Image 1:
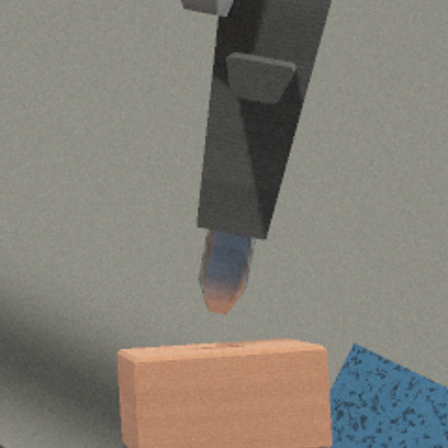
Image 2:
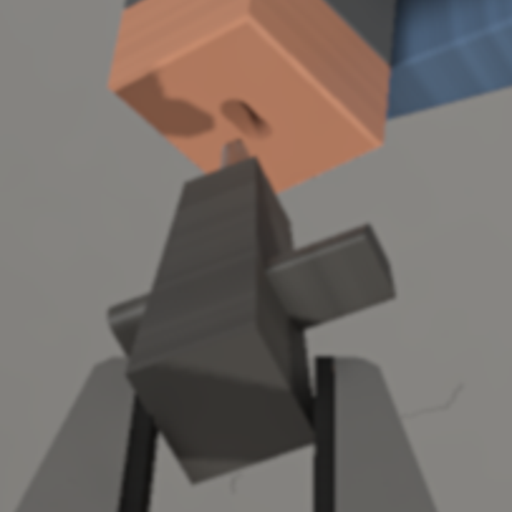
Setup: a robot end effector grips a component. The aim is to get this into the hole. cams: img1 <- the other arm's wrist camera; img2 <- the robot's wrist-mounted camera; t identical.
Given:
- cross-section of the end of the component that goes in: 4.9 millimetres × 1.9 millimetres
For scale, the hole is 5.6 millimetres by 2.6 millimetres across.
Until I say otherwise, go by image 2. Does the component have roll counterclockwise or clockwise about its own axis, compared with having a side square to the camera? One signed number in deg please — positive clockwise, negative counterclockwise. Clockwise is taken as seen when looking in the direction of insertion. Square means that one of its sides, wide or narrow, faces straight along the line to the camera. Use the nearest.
-28
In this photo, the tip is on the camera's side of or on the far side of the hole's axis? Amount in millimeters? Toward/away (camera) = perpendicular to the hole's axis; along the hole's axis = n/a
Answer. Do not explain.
Camera's side, 0.3 mm
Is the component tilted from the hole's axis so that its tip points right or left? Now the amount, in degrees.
Left, 2°
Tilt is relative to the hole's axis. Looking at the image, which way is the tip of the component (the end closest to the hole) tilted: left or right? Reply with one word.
left
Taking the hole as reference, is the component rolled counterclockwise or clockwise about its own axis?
Clockwise
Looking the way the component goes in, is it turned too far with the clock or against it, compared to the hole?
With it
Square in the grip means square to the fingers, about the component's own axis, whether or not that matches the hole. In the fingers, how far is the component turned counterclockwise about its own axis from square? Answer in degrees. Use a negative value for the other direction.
24
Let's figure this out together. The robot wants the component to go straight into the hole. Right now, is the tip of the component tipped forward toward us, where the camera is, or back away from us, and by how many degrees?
Back away from us, 18 degrees.
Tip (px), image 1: [216, 312]
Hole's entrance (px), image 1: [216, 347]
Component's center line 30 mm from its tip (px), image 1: [274, 8]
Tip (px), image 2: [241, 148]
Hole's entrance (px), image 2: [246, 119]
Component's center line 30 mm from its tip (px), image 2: [226, 357]
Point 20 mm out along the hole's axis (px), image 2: [220, 304]
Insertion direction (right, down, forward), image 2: [0.09, -0.80, 0.60]
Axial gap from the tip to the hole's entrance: 3.5 mm
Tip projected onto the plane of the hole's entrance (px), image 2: [246, 117]
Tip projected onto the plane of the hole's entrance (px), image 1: [219, 347]
